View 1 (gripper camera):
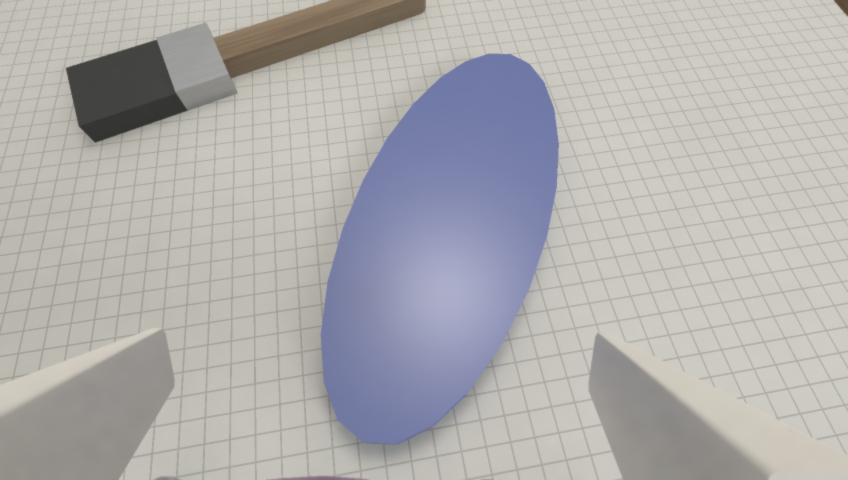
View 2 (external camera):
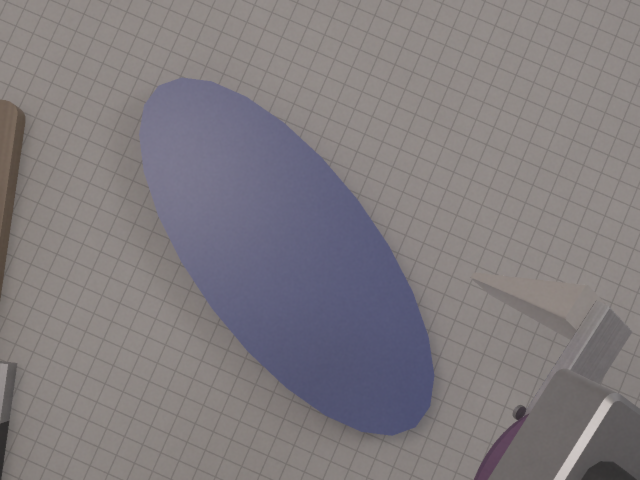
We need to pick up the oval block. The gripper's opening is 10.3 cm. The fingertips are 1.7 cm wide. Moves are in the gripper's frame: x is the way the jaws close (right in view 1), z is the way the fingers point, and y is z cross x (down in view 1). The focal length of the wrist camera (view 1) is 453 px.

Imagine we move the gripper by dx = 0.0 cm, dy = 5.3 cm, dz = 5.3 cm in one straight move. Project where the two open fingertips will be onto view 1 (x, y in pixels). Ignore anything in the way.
(265, 397) and (527, 399)

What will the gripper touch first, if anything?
The table

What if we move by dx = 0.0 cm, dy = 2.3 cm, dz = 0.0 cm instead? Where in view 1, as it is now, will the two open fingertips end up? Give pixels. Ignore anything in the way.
(185, 431) and (580, 435)

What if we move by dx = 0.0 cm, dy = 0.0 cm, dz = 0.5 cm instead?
(179, 346) and (585, 350)
